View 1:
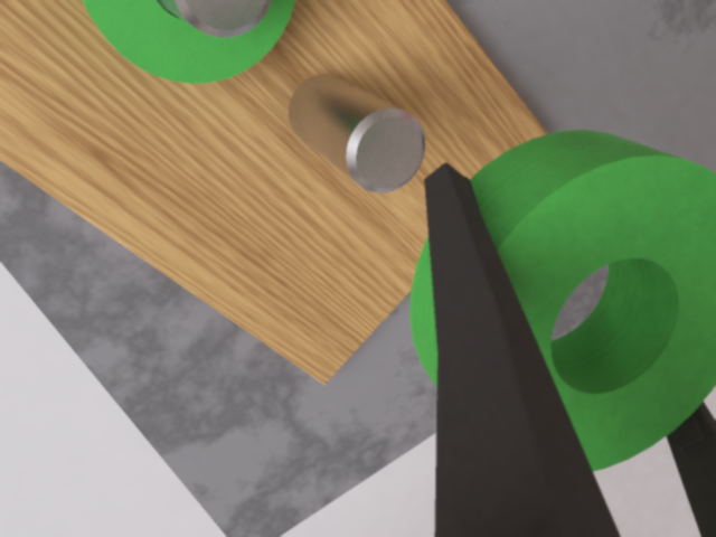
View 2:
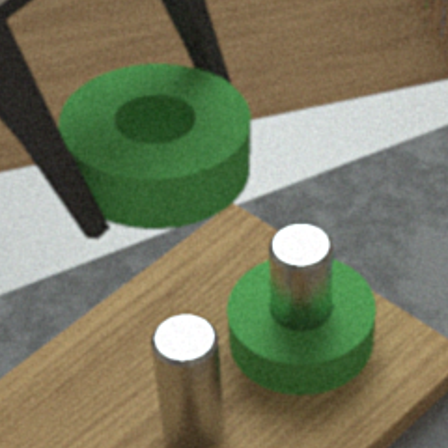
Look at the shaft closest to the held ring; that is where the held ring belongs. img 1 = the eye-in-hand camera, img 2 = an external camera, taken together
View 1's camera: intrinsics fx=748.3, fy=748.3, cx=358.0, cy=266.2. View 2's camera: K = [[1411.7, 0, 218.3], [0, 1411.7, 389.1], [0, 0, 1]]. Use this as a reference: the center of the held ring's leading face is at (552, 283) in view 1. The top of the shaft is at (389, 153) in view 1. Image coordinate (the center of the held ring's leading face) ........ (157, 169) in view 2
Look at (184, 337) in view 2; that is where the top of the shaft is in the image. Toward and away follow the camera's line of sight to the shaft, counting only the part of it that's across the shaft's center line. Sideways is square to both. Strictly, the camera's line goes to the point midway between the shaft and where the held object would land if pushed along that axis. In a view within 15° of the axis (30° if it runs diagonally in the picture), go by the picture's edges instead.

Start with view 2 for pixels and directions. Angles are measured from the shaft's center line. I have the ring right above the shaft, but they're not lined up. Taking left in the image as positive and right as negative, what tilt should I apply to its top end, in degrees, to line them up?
3°
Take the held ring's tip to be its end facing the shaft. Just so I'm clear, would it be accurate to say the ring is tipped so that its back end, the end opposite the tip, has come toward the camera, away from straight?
No
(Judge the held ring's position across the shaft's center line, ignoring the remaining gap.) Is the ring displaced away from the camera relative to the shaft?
Yes
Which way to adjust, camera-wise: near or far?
Near.
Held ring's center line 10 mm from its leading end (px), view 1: (582, 304)
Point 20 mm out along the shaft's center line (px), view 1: (422, 174)
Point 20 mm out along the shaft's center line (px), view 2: (180, 299)
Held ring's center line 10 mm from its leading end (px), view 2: (156, 144)
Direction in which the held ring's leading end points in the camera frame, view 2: [0.00, 0.68, 0.73]
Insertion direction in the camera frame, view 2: [0.05, 0.63, 0.78]
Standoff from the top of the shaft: 79 mm
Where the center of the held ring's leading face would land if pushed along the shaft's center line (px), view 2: (175, 332)
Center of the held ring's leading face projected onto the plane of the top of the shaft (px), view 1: (381, 165)
